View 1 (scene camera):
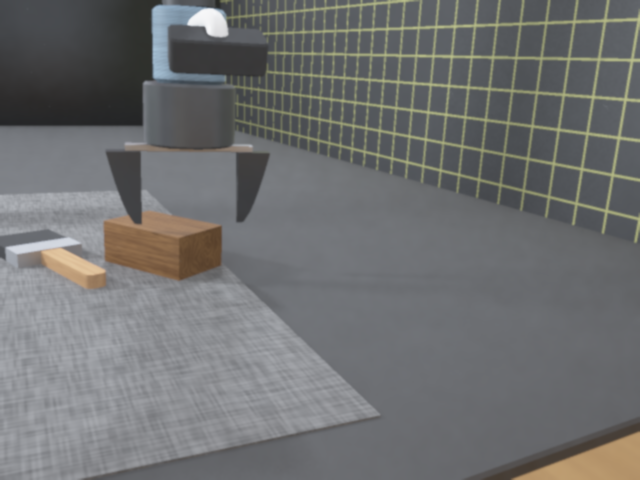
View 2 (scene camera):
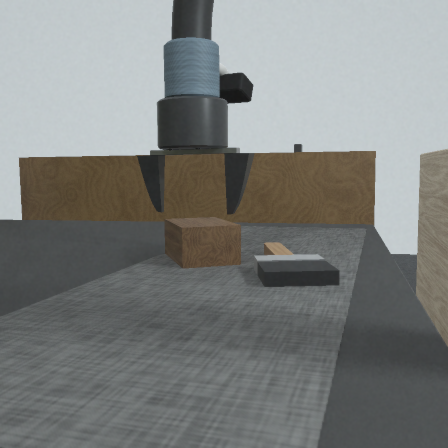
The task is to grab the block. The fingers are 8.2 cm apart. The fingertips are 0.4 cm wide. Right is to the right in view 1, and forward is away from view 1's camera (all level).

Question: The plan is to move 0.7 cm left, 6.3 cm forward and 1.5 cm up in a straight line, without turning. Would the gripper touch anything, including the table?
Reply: No
